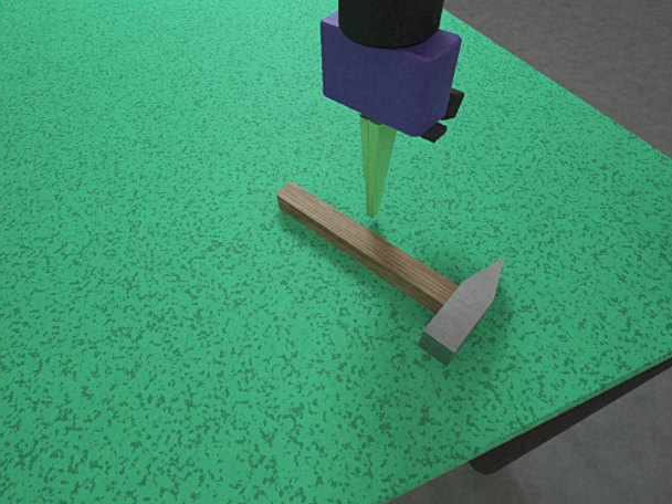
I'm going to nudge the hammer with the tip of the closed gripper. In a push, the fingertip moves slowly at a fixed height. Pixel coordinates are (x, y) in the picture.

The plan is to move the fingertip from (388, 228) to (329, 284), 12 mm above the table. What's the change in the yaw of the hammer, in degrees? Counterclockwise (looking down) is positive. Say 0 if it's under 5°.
38
